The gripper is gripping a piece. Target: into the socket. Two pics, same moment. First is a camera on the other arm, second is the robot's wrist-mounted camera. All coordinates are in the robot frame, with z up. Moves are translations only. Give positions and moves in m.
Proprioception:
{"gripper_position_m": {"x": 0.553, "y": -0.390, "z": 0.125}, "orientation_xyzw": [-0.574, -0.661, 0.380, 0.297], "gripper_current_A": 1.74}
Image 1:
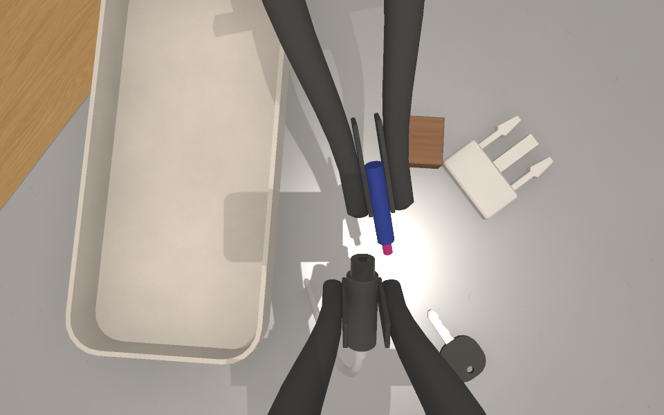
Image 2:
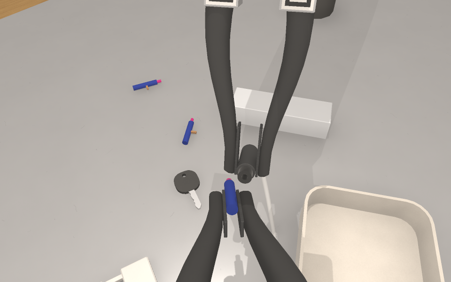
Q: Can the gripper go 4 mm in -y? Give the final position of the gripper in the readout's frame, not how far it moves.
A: {"x": 0.553, "y": -0.394, "z": 0.125}
